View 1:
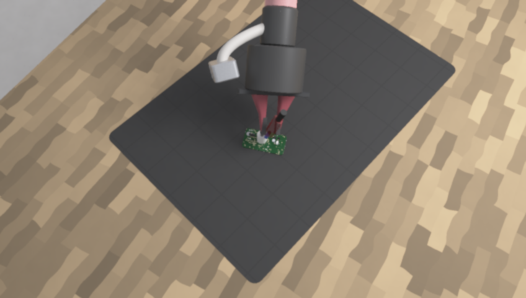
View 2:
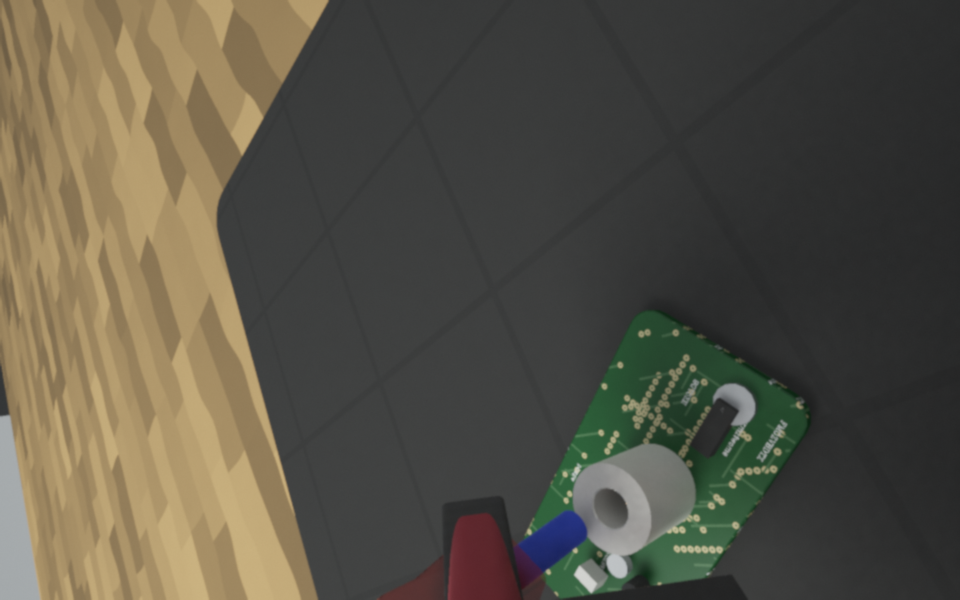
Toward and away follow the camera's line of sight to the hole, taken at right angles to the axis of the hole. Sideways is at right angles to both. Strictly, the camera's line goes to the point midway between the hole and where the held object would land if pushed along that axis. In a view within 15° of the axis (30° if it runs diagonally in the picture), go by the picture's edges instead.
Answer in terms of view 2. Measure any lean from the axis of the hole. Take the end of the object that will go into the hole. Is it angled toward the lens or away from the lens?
Toward the lens
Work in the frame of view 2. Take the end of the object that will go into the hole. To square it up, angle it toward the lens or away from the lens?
Away from the lens
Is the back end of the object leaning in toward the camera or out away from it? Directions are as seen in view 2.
away
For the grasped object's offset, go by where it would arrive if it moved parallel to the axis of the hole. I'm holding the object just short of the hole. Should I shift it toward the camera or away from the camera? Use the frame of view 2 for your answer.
I should shift it toward the camera.
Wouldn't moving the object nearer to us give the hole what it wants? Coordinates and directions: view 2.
Yes
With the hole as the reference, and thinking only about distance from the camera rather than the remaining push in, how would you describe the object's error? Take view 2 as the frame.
Further from the camera than the target
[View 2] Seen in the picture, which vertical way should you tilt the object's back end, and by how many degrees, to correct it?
Up, 7.2°
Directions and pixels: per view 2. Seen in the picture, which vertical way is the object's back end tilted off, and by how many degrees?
Down, 7.2°
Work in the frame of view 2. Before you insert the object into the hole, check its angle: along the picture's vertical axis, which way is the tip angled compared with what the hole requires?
Up
